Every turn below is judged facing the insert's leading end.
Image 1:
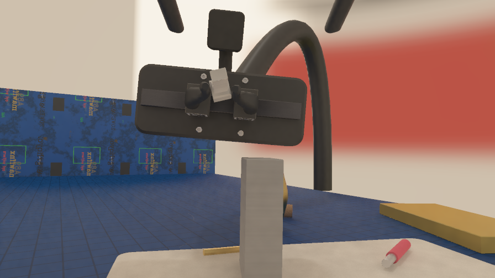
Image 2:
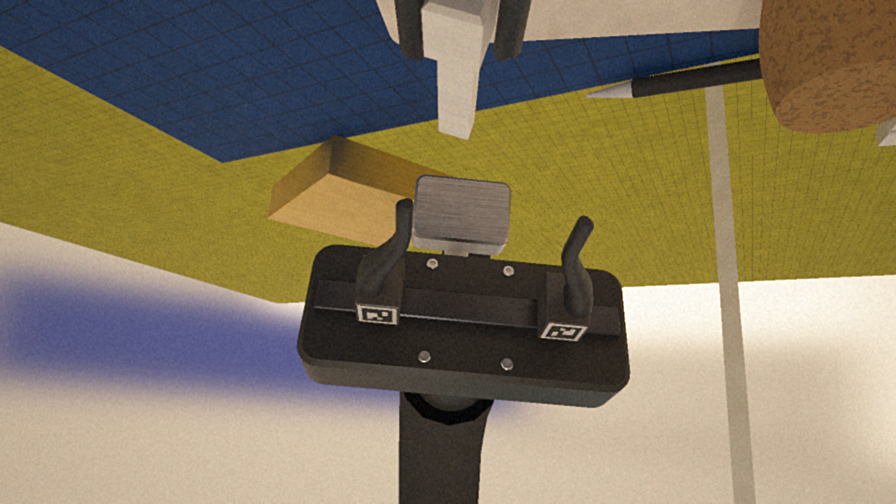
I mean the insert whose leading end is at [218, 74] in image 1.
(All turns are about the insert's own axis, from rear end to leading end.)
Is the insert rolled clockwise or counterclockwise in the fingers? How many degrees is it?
Counterclockwise, 18°
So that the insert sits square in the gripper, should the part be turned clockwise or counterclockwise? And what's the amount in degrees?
Clockwise, 18°
